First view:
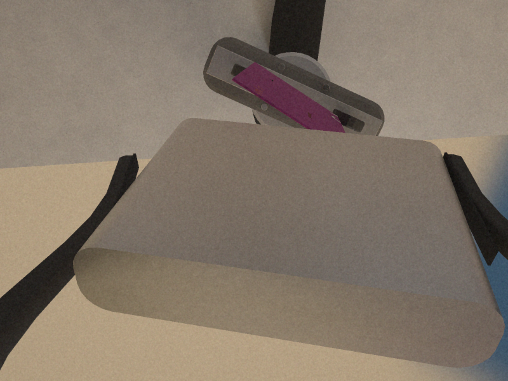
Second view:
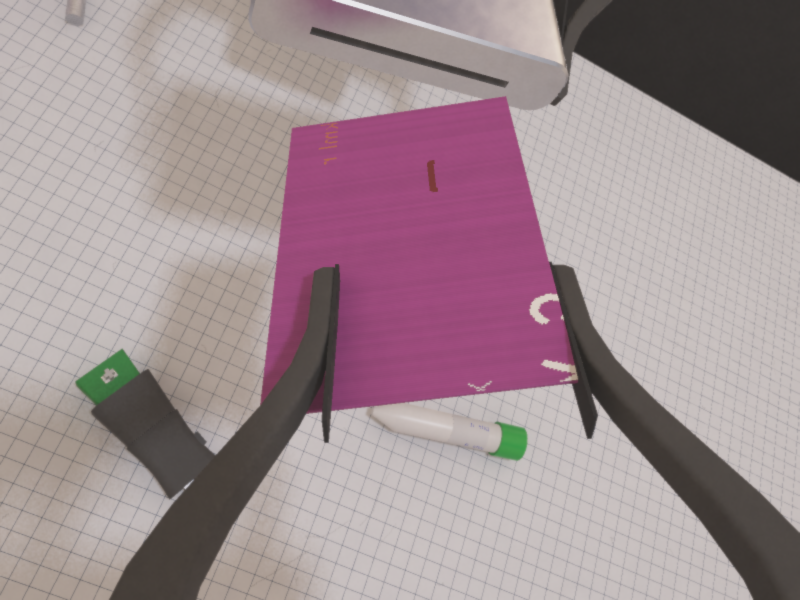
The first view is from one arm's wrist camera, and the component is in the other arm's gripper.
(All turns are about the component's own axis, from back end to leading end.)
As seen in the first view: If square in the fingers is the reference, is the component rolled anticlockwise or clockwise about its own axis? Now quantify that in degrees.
Clockwise, 8 degrees
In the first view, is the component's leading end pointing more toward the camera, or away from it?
Toward
